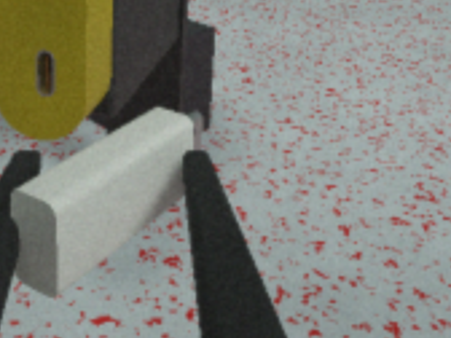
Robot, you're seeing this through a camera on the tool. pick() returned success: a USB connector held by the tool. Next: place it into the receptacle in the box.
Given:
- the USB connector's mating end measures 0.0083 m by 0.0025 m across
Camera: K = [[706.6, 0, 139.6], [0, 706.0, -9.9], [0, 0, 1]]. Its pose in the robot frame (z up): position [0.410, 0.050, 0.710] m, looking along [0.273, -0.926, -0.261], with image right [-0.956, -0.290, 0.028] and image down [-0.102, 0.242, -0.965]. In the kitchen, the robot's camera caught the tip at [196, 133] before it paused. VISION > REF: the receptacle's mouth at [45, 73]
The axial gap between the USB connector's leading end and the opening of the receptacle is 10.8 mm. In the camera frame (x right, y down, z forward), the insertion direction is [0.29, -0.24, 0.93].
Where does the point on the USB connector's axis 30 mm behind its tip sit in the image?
[78, 214]
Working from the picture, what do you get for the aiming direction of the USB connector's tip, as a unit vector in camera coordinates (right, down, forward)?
[0.59, -0.20, 0.79]
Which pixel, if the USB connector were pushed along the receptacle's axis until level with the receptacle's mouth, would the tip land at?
[209, 107]
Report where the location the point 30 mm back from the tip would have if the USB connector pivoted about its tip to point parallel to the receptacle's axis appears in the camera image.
[145, 235]
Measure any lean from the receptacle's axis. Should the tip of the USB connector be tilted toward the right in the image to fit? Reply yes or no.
no
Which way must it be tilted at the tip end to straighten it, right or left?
left
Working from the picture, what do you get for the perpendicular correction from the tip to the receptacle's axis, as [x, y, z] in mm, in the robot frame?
[32.1, 0.0, 2.0]
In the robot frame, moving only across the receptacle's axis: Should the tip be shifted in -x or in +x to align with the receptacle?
+x
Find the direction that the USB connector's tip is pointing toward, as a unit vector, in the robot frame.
[-0.33, -0.95, 0.00]
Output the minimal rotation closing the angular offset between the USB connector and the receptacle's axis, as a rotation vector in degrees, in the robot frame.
[0, 0, 19]
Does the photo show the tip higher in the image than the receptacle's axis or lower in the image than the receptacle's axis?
Lower
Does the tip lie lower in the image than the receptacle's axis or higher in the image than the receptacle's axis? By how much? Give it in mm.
Lower, 2.9 mm
